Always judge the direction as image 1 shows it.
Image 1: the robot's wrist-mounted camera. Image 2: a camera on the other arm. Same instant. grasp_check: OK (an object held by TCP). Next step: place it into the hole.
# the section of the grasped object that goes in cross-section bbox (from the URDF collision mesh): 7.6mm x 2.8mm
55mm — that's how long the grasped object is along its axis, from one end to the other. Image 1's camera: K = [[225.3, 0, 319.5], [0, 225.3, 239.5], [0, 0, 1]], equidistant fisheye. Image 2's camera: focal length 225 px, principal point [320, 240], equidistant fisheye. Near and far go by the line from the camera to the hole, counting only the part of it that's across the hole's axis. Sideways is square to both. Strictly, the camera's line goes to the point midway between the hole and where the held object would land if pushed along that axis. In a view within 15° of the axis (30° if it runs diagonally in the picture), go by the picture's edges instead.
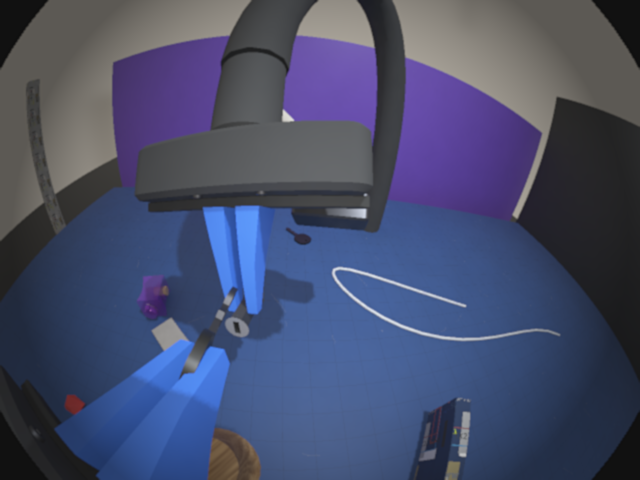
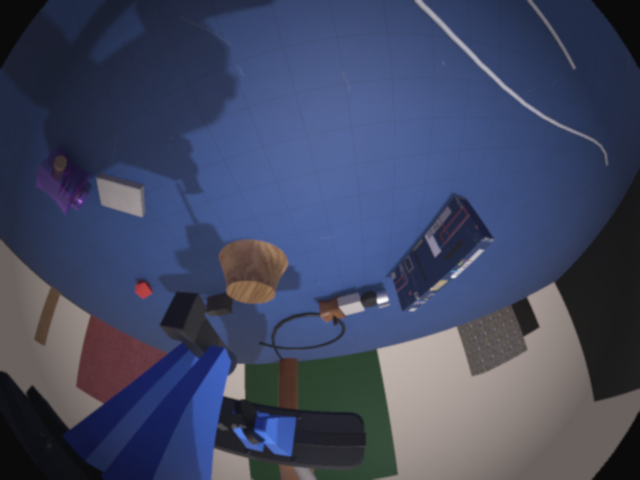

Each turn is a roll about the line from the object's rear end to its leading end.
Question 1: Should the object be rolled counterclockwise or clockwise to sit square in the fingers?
counterclockwise
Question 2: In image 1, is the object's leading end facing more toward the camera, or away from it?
away
